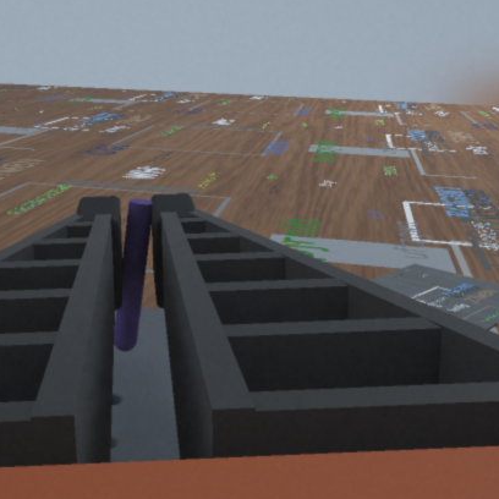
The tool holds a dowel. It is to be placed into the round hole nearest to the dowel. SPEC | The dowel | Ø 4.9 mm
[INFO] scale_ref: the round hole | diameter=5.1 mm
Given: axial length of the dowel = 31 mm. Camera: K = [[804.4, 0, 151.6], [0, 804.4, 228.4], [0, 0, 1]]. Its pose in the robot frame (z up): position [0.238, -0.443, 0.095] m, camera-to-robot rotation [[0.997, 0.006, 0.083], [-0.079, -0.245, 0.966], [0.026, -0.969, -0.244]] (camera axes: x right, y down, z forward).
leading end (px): (124, 350)
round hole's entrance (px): (109, 399)
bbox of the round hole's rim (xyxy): [97, 393, 121, 404]
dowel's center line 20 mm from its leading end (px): (135, 257)
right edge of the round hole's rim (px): (121, 399)
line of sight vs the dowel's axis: 67°
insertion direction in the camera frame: [-0.03, 0.97, 0.24]
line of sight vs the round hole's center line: 64°
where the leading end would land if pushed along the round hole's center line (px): (123, 403)
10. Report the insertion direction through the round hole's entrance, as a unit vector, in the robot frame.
[0.00, 0.00, -1.00]
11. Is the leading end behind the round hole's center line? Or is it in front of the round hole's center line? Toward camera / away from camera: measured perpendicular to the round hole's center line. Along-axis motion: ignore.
in front
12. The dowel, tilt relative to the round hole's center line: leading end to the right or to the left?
left
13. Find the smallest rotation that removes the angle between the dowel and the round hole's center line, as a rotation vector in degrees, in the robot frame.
[-1, -5, 0]
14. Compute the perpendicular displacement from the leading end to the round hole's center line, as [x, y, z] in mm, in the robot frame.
[-2.8, 2.2, 0.0]
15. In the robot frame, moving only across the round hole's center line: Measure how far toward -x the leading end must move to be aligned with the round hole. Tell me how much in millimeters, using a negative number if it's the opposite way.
2.8
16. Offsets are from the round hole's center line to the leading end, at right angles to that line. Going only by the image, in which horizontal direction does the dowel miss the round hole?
Rightward
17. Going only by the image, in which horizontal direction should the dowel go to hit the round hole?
Leftward
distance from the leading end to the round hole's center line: 3.5 mm
